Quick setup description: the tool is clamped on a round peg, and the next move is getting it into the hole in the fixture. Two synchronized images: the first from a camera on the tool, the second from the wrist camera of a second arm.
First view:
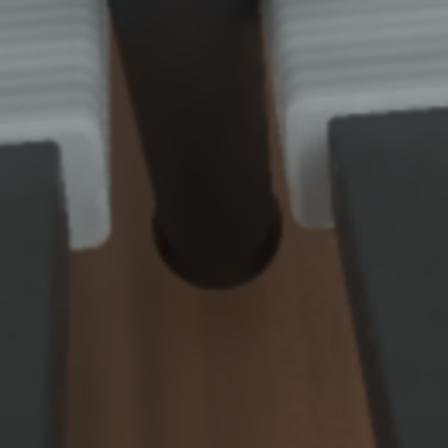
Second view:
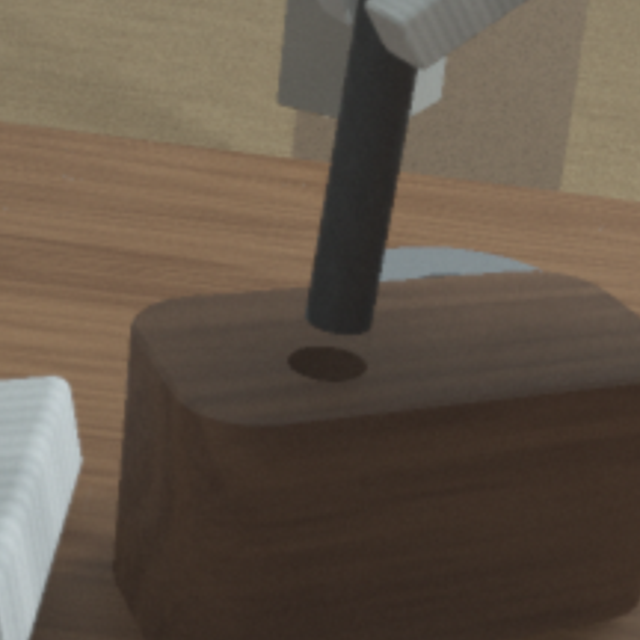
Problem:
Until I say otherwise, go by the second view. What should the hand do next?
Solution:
Tilt the round peg's top 3° to the left, pivoting on its tip. Shift the round peg 1 mm to the left. Then push it straight in.
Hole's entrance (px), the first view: (217, 223)
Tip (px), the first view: (215, 207)
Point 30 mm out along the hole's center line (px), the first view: (204, 82)
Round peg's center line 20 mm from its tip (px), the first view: (203, 127)
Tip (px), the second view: (338, 320)
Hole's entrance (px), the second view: (327, 363)
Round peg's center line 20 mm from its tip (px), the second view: (361, 186)
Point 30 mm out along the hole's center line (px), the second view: (349, 162)
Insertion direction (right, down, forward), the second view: [-0.12, 0.95, 0.29]
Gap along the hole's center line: 7 mm
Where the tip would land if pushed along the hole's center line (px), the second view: (333, 362)
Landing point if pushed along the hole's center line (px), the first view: (218, 234)
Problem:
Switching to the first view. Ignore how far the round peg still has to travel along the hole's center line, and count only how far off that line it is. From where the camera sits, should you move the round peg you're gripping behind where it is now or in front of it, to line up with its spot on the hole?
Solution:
Behind
